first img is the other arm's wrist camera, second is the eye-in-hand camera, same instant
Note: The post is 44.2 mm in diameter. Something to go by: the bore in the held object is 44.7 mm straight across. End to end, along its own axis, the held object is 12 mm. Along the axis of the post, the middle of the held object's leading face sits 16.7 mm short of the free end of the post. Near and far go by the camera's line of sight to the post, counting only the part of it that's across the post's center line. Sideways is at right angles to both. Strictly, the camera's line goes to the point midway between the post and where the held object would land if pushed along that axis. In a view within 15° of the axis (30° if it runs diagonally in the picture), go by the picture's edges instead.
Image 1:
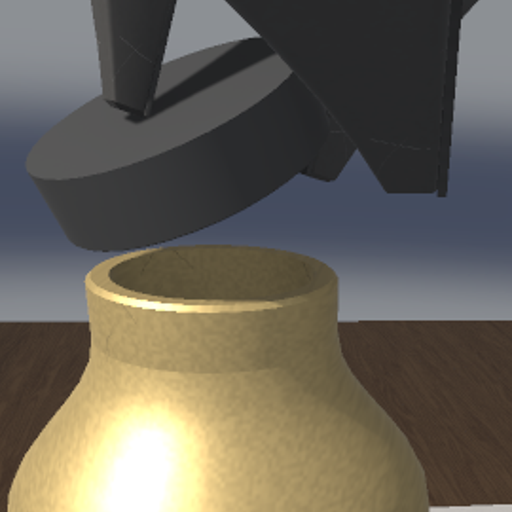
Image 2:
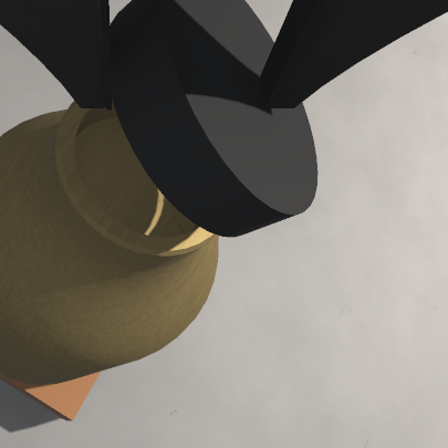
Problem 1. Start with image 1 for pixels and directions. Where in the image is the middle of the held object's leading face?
(197, 174)

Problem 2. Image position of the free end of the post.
(214, 271)

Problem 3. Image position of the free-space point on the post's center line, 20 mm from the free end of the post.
(208, 153)

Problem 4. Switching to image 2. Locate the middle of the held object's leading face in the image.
(196, 120)

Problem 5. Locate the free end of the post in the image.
(153, 161)

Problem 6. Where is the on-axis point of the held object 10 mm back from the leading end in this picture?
(240, 94)

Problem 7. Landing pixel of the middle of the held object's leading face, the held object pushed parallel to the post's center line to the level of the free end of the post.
(161, 162)

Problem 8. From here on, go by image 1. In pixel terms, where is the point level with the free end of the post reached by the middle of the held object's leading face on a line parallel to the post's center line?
(202, 272)

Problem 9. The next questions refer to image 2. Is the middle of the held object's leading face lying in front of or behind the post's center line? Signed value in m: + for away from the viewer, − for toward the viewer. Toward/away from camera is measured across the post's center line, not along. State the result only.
0.0013

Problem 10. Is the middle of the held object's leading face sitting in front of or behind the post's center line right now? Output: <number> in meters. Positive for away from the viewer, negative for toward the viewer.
0.0013

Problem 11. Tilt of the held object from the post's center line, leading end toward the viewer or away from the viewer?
toward

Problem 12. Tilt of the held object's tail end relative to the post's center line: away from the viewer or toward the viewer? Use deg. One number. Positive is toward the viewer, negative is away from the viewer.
-18

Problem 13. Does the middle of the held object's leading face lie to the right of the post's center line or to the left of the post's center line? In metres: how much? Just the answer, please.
right, 0.0016 m

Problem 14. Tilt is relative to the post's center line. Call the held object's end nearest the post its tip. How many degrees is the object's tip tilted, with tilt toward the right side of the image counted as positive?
-18°

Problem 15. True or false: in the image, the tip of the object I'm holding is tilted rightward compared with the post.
False
